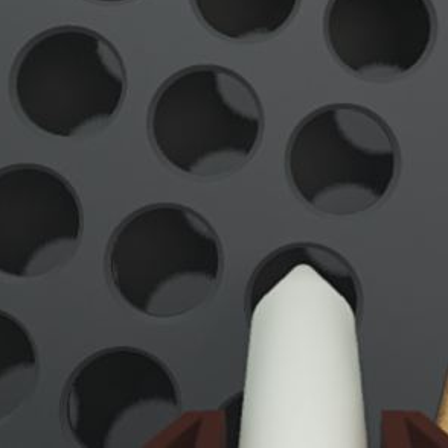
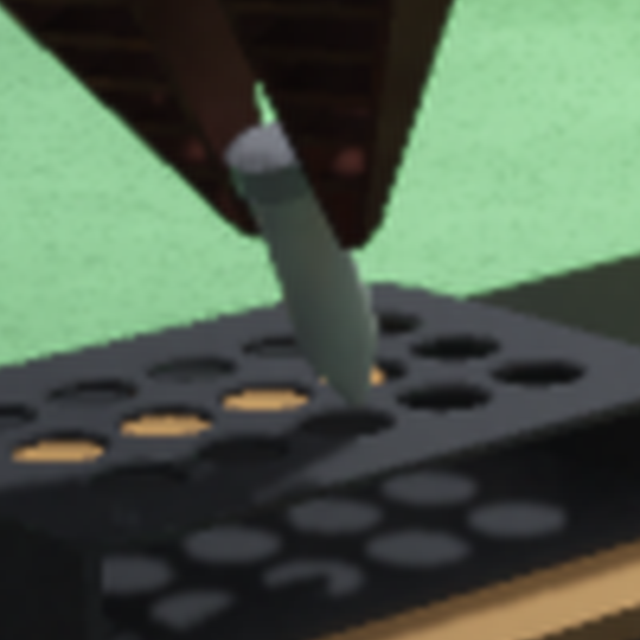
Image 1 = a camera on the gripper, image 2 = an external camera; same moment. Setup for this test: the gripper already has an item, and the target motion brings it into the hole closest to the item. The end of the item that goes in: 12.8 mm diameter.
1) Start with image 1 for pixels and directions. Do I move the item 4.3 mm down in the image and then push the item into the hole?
No. Tilt the item's back end 21.2° up in the image, pivoting on its tip. Then make that move, and slide it straight in.
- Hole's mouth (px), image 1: (303, 303)
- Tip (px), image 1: (303, 275)
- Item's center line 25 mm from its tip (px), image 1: (303, 405)
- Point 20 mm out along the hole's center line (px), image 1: (309, 344)
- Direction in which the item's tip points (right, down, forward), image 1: [0.00, -0.27, 0.96]
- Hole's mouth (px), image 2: (344, 421)
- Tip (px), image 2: (358, 401)
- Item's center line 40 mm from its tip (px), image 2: (289, 187)
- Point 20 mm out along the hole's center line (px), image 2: (339, 297)
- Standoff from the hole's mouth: 2.1 mm
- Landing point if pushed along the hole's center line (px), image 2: (359, 414)
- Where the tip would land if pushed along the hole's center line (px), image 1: (302, 271)
